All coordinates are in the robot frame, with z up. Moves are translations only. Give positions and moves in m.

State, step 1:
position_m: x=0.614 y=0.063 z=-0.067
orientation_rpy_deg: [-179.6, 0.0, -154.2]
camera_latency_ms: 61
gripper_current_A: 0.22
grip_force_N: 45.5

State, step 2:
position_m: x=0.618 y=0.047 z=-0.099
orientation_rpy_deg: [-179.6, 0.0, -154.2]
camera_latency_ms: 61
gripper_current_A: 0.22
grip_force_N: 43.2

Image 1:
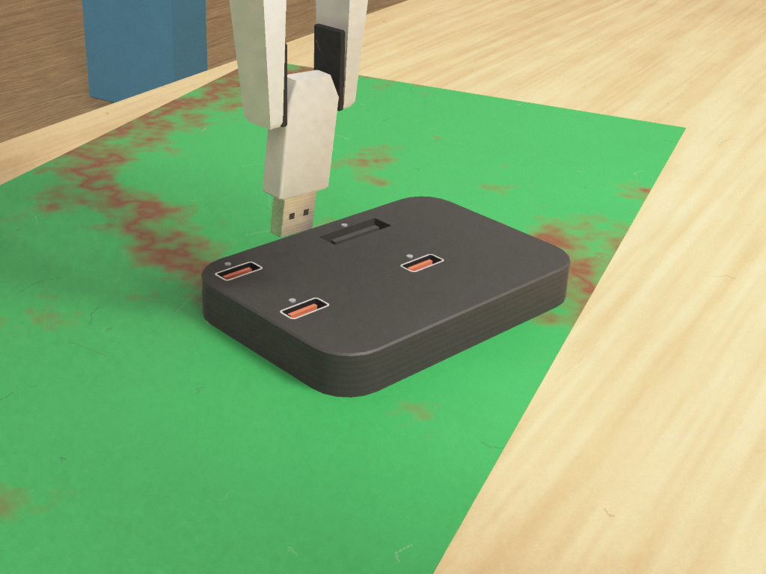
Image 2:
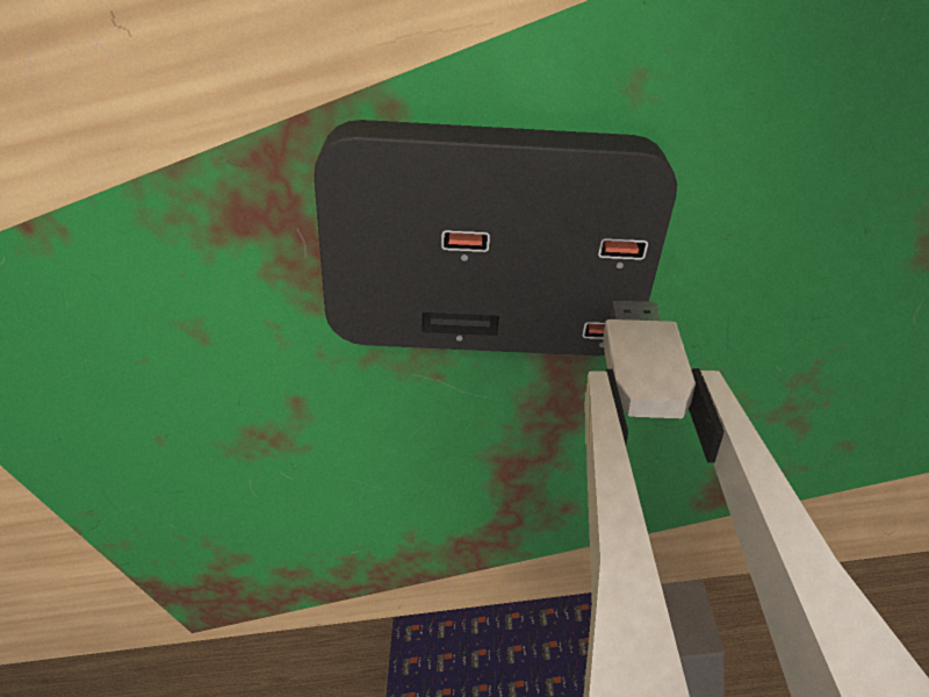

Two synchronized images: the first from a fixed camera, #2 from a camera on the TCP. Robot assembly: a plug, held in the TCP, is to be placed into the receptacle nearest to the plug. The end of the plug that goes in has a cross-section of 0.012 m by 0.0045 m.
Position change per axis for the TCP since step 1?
x=0.004 y=-0.016 z=-0.032
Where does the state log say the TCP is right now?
x=0.618 y=0.047 z=-0.099
